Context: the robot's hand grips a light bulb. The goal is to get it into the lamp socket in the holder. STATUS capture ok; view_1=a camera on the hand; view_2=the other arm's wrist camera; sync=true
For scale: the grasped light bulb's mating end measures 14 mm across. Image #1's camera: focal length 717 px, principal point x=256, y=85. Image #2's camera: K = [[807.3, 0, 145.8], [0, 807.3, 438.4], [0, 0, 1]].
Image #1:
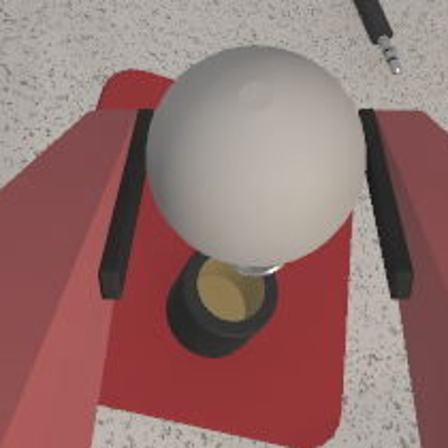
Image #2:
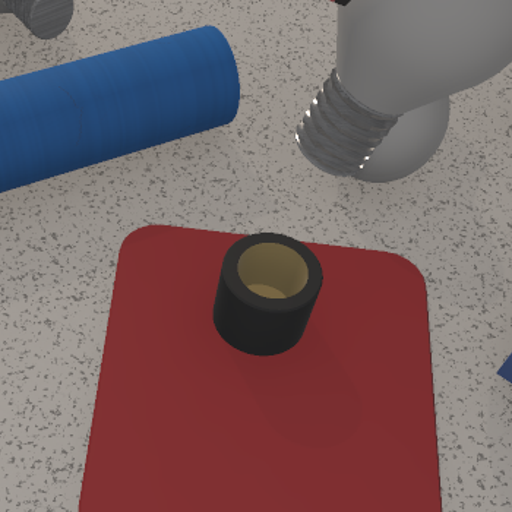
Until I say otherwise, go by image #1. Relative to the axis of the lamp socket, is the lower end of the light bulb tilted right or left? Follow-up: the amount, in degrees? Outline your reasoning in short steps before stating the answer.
Lower end at x=255, y=239
30 mm back along its center line: x=255, y=160
If it were straight, that would be at x=320, y=157
The difference has a component of 62.0 px left
At about 6.66 px/mm, that's 62.0 / 6.66 = 9.3 mm
Its back end leans asin(9.3 / 30) = 18° that way, so its lower end points right
=> right, 18°

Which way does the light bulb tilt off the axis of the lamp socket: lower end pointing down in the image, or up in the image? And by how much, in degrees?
up, 2°

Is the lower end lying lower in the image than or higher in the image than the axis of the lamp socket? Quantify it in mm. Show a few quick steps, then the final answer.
Lower end at x=255, y=239, lamp socket at x=231, y=285
Gap along the axis ≈ 29.7 mm
Pushed straight in, it lands at x=211, y=295
Its miss has a component of 12.2 px down in the image
Scale that way ≈ 4.66 px/mm
Offset = 12.2 / 4.66 = 2.6 mm
=> lower, 2.6 mm
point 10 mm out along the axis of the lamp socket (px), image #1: x=245, y=268
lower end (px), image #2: x=327, y=150
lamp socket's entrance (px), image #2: x=272, y=270
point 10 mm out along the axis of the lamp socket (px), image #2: x=282, y=237
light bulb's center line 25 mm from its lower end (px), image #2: x=414, y=24
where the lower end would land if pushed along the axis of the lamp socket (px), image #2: x=291, y=260

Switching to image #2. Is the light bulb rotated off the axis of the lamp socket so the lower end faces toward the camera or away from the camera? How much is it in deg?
toward, 9°

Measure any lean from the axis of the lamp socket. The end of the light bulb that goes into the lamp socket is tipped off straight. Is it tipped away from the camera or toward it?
toward
